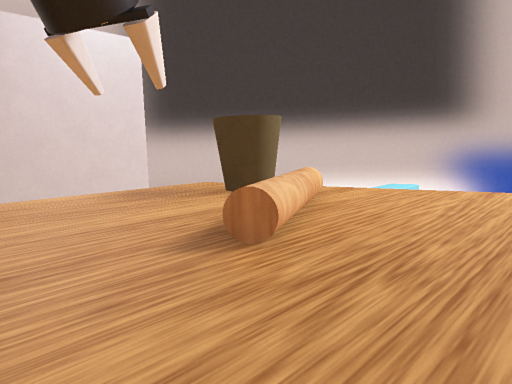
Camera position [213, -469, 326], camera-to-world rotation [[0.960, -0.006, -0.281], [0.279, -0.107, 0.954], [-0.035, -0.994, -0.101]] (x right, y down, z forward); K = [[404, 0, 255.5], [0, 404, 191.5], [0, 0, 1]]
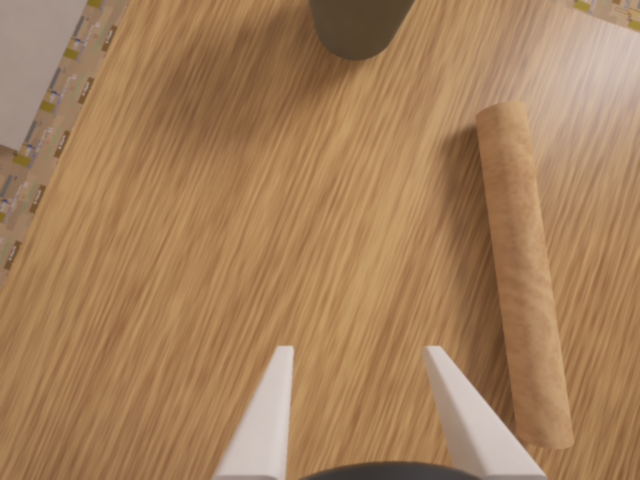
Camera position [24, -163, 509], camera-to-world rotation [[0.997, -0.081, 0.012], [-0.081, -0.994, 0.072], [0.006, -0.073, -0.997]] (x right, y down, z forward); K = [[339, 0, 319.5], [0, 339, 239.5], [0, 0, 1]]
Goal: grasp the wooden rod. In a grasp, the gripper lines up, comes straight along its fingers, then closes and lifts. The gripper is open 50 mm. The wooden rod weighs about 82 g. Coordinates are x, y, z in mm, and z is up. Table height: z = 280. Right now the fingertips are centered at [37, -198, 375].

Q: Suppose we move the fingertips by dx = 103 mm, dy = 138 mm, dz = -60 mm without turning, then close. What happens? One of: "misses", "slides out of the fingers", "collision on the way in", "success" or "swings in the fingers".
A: misses

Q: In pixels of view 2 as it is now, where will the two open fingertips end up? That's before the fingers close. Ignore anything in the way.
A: [455, 74] and [538, 74]

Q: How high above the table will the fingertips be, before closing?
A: 34 mm

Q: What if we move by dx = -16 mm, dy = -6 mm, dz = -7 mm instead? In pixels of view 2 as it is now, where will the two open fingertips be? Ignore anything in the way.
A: [256, 363] and [379, 363]

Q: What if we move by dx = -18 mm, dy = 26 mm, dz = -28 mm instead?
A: [254, 282] and [360, 282]

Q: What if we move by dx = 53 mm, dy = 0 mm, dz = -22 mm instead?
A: [414, 327] and [524, 327]
